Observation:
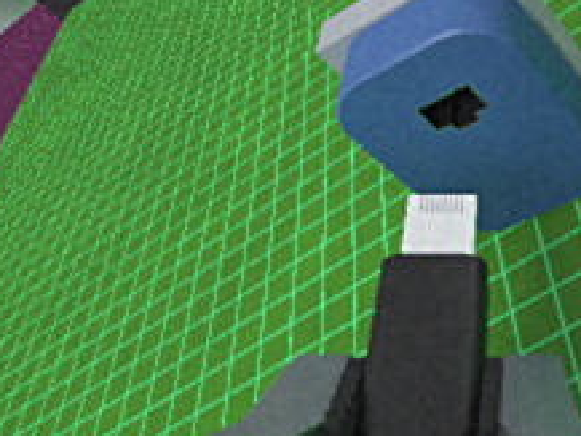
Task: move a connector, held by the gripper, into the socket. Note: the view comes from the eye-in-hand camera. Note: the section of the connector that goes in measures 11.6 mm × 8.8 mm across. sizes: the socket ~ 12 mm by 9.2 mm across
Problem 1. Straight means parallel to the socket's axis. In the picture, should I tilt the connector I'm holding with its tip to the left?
Yes
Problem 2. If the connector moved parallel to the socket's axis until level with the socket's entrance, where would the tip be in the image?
[446, 123]
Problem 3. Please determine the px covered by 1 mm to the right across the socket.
5.2
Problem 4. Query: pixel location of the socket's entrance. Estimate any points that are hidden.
[452, 108]
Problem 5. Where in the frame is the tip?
[443, 206]
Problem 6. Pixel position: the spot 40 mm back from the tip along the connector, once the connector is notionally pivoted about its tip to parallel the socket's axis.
[435, 429]
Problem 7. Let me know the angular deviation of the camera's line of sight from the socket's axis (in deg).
43°
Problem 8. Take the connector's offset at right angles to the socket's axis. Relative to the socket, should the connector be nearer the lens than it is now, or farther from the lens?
Nearer
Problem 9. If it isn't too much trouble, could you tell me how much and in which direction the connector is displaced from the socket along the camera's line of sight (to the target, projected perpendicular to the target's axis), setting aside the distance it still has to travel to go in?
4.2 mm away from the camera
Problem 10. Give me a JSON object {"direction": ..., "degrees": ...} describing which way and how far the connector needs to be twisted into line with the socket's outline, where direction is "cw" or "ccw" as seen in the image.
{"direction": "ccw", "degrees": 32}
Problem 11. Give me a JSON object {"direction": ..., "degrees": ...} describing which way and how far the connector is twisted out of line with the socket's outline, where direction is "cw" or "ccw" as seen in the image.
{"direction": "cw", "degrees": 32}
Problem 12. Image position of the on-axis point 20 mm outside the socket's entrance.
[449, 186]
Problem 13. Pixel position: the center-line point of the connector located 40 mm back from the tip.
[422, 429]
